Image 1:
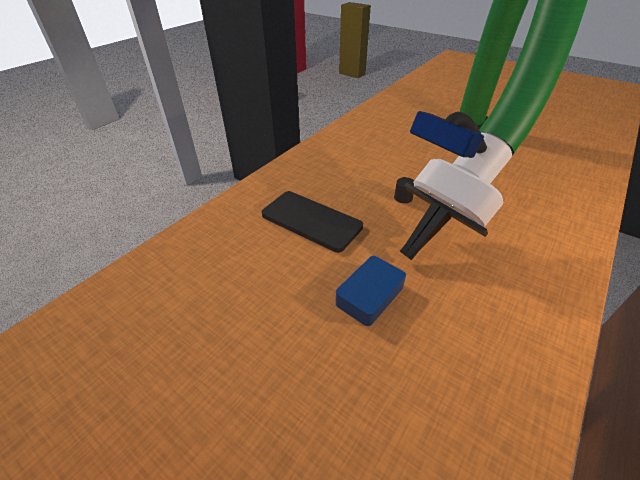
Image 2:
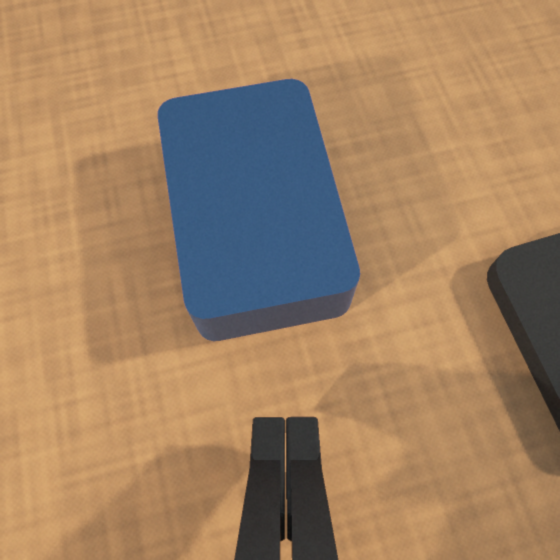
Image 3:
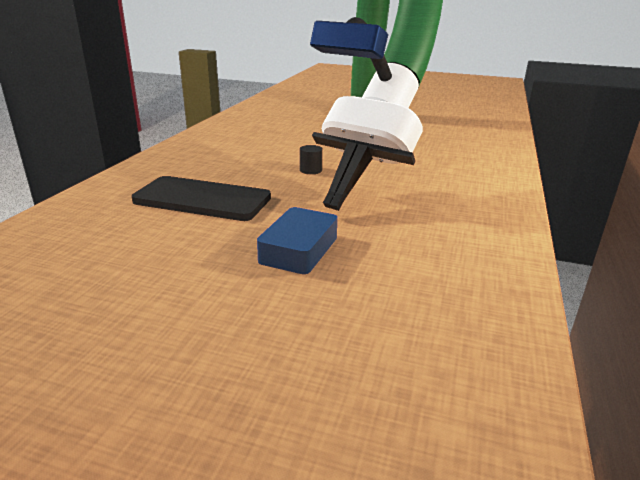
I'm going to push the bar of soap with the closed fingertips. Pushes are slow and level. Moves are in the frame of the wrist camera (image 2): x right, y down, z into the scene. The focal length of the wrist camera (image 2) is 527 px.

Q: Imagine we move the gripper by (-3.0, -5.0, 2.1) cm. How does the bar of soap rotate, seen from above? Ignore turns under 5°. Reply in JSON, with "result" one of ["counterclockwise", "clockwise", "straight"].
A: {"result": "clockwise"}

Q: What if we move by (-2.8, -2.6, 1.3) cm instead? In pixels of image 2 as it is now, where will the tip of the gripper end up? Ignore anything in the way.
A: (188, 328)
